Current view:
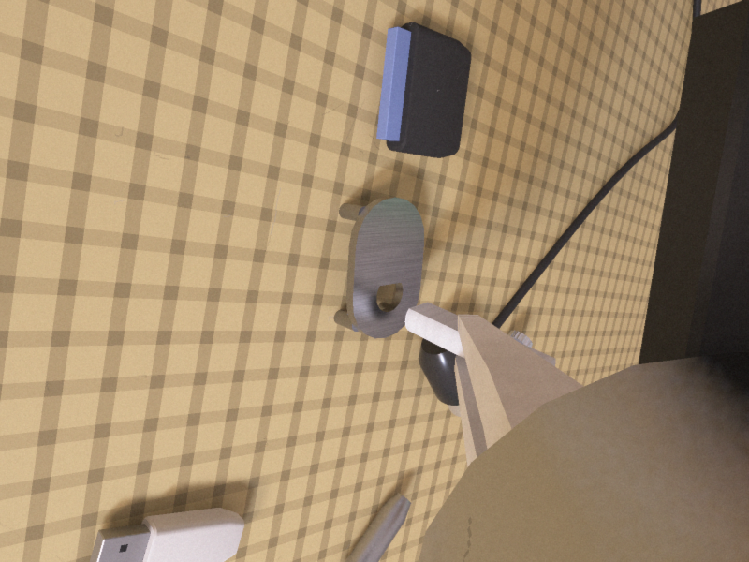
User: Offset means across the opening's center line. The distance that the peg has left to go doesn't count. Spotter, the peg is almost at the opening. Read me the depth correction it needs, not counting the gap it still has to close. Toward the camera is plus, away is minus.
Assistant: +6.3 mm
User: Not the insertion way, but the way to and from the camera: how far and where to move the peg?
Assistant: 6.3 mm closer to the camera
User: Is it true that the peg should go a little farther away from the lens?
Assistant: No
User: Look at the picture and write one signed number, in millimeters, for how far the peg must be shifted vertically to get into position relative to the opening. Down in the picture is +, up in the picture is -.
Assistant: -3.4 mm
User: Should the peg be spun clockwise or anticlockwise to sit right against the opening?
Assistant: clockwise
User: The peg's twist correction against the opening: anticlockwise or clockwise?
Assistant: The twist correction is clockwise.
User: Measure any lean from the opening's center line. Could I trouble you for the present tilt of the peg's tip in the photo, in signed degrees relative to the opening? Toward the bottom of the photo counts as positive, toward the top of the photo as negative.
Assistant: -5°
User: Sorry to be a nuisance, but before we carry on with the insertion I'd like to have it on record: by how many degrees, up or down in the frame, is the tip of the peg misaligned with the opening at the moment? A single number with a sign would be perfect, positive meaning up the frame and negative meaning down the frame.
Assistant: +5°
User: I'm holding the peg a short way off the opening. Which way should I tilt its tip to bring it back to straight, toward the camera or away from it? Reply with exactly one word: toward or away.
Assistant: away
